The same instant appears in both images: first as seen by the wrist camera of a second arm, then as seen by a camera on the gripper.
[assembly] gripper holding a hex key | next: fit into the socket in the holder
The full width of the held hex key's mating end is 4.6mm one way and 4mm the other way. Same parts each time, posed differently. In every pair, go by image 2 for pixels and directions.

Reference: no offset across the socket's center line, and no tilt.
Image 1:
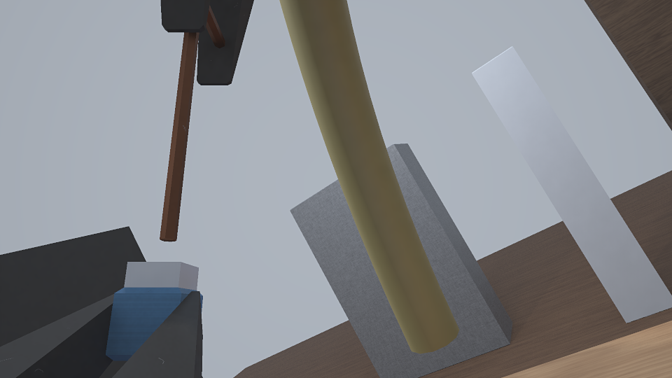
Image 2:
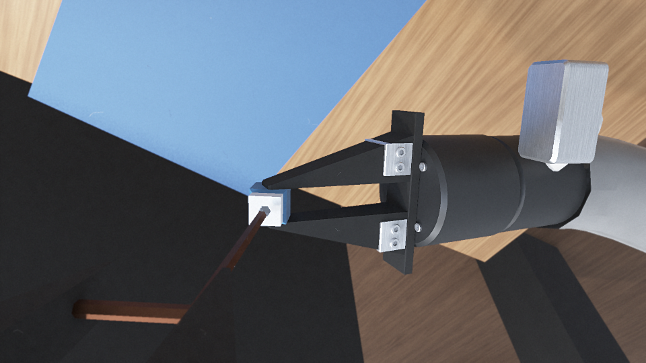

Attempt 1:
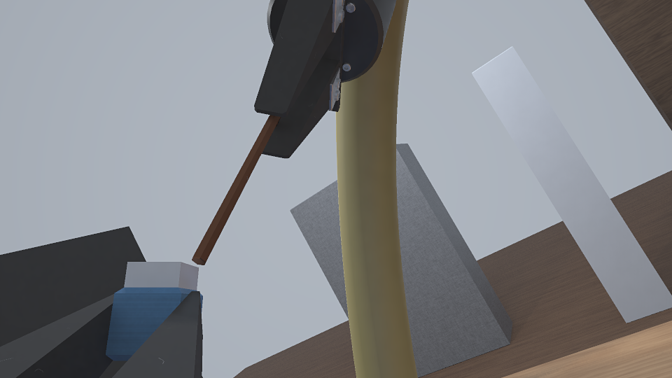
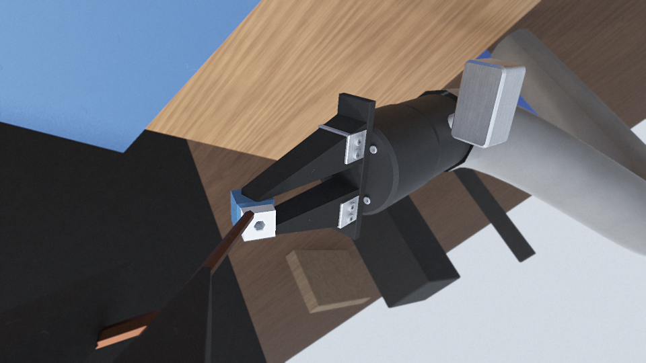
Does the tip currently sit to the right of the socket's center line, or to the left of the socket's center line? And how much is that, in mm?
left, 2 mm
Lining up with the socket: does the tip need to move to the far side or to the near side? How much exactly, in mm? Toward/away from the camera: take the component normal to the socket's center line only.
far side, 9 mm
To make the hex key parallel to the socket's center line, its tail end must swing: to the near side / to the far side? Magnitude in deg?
far side, 23°
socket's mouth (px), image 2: x=260, y=225
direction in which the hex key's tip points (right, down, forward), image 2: [0.04, -0.20, 0.98]

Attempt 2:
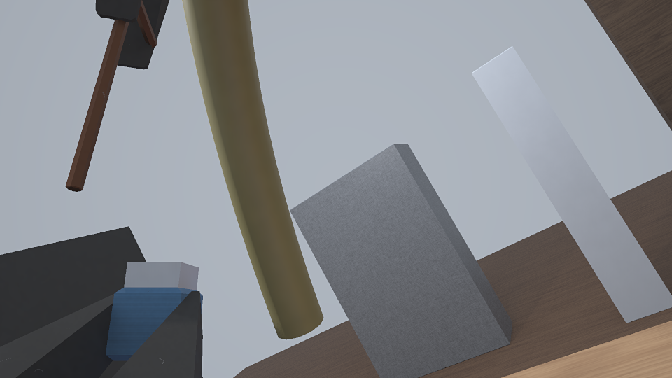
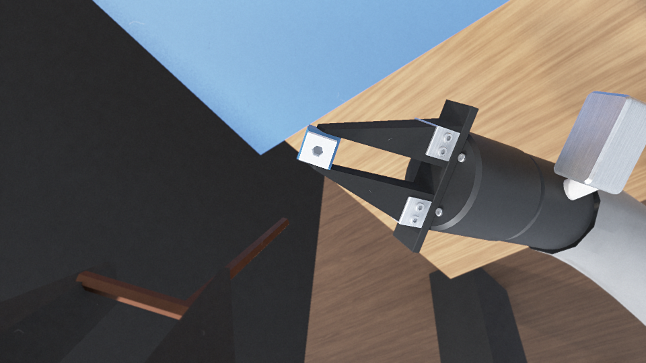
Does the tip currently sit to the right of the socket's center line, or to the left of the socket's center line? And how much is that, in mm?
left, 13 mm
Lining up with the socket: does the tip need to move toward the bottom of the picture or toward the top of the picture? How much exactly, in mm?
up, 29 mm
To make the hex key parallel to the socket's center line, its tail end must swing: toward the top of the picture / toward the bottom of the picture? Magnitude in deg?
down, 3°
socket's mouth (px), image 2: x=317, y=151
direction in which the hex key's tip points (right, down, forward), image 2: [0.19, -0.16, 0.97]

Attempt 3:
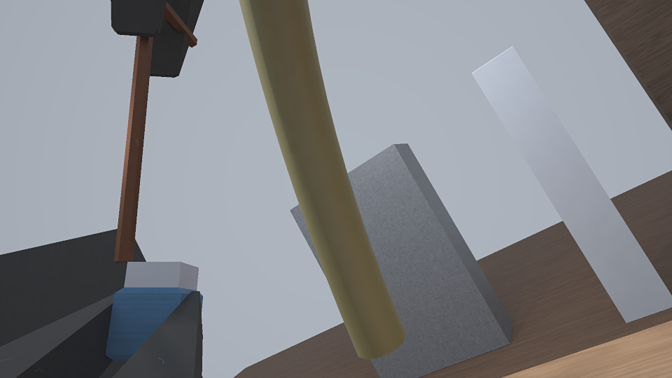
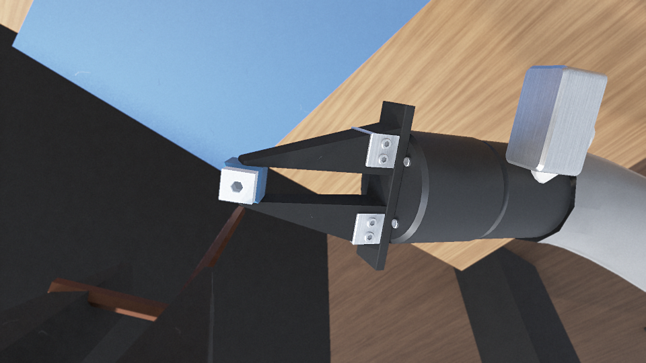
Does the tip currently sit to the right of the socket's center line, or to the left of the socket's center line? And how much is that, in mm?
right, 1 mm
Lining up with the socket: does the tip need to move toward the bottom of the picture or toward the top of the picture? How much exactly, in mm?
up, 11 mm
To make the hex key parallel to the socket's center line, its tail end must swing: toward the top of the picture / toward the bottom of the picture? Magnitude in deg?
up, 1°
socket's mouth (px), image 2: x=236, y=186
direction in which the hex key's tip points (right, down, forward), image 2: [-0.01, -0.24, 0.97]
